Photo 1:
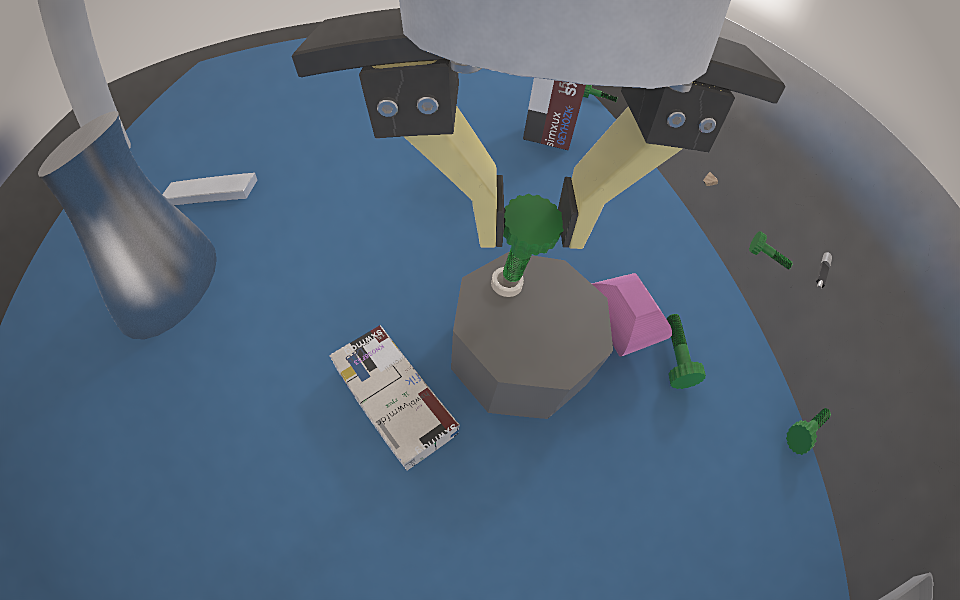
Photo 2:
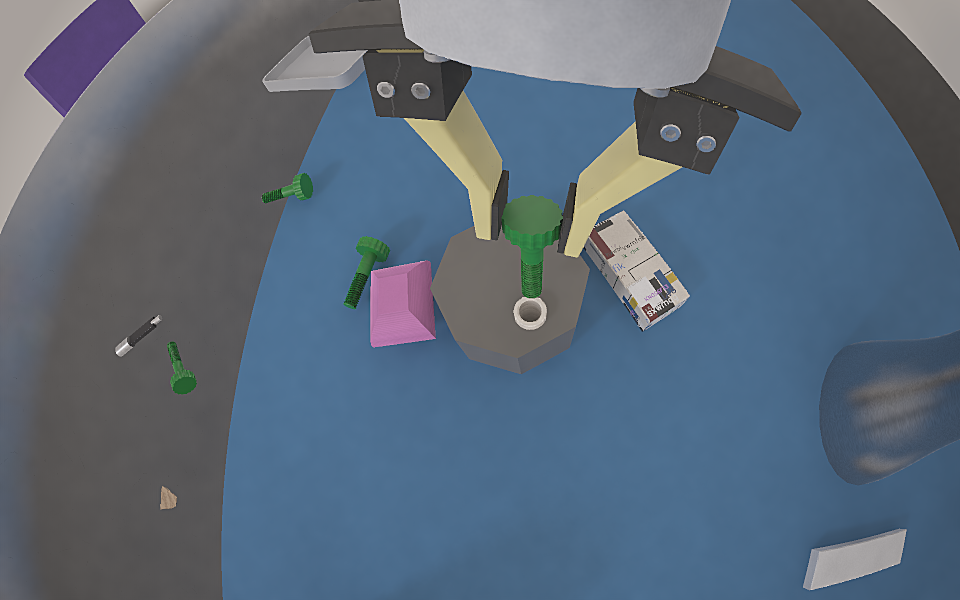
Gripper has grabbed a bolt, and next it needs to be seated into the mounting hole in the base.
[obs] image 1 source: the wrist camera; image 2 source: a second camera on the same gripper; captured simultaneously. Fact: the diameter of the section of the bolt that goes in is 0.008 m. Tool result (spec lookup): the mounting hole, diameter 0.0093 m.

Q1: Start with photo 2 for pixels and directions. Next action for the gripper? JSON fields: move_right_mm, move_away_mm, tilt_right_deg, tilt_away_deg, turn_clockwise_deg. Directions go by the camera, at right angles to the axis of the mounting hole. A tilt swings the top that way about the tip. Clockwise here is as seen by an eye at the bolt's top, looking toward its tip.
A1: {"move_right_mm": -1.0, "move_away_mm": -4.7, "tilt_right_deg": -3, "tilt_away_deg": -14, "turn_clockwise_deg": 0}
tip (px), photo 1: (512, 273)
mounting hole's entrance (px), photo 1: (508, 278)
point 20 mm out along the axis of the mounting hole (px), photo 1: (515, 244)
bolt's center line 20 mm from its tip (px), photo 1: (522, 248)
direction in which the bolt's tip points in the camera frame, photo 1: [-0.10, 0.37, 0.92]
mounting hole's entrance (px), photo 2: (530, 310)
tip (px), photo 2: (531, 291)
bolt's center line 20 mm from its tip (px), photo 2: (532, 255)
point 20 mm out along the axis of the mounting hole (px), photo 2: (528, 290)
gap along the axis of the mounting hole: 8.8 mm
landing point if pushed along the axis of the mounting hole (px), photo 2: (532, 299)
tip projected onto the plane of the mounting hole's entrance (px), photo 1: (509, 287)
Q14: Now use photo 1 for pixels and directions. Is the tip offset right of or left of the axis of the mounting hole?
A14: right
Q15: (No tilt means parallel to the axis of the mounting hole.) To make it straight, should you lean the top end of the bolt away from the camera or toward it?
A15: away
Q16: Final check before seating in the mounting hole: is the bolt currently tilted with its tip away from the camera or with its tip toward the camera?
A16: It is tilted with its tip 14° away from the camera.
